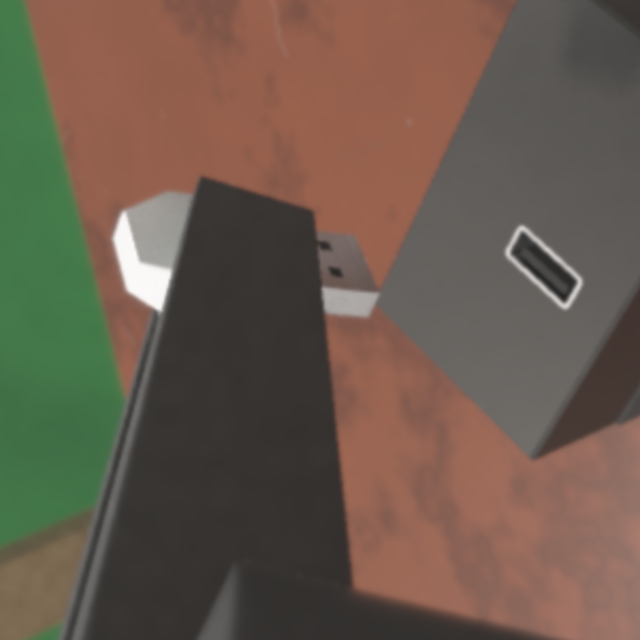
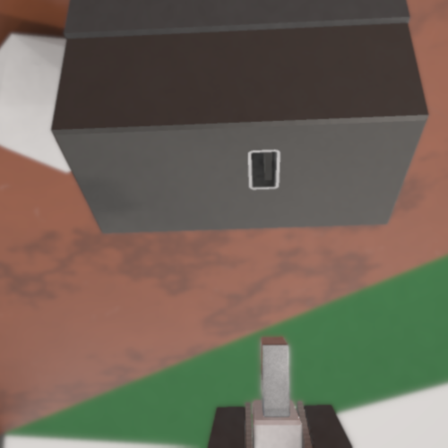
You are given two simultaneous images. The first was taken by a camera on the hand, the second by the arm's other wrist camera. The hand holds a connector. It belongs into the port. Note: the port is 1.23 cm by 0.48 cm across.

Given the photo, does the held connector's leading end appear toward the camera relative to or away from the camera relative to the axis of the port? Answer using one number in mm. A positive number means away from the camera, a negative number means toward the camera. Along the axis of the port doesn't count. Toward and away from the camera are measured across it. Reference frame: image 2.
+8.1
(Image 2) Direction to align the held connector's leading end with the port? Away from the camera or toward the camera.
toward
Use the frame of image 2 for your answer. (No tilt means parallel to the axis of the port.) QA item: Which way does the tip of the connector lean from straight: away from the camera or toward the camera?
The tip leans 24° toward the camera.
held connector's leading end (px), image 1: [362, 275]
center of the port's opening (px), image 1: [543, 267]
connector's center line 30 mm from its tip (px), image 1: [150, 252]
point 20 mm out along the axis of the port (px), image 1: [455, 294]
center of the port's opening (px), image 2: [264, 170]
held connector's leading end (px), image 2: [273, 339]
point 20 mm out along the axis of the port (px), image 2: [268, 265]
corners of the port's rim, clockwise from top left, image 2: [250, 152], [277, 151], [276, 186], [251, 187]
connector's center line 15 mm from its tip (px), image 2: [275, 426]
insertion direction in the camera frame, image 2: [-0.01, -0.86, 0.50]
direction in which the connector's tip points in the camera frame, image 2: [-0.01, -0.99, 0.11]
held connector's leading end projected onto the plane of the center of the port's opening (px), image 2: [266, 192]
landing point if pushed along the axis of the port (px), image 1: [505, 235]
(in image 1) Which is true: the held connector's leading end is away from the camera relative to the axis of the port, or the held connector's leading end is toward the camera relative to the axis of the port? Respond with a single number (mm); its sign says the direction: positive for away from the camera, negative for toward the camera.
+5.4
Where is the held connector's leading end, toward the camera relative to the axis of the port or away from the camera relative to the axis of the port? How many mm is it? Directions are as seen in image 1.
away, 5.4 mm
